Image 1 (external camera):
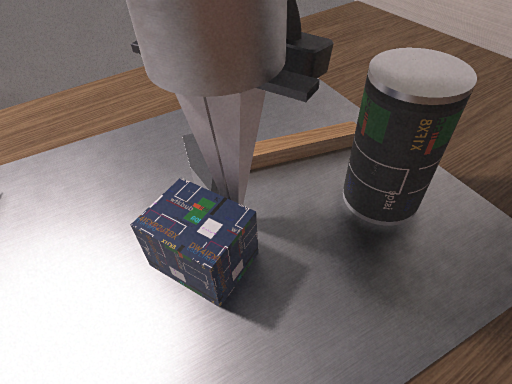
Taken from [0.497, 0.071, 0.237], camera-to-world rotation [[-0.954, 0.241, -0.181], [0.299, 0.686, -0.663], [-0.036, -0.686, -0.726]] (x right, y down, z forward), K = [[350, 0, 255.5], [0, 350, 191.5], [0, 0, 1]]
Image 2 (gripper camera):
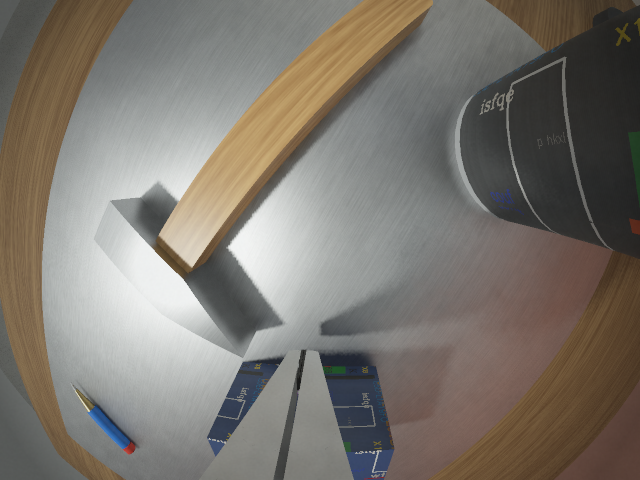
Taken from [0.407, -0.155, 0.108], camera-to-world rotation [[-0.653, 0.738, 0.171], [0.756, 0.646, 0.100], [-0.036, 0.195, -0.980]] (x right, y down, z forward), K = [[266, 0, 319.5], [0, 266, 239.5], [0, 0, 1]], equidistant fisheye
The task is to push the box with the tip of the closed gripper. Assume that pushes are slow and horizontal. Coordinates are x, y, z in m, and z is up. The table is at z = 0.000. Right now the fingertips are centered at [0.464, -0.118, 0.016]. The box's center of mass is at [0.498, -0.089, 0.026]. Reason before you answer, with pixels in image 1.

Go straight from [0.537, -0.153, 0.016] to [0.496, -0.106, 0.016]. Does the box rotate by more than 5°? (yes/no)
Center of mass: [199, 240]
Path: [143, 201] to [200, 230]
Looking along the push, its line passes 0.013 m left of the center of mass.
Pushing on the left turns it clockwise.
Answer: yes
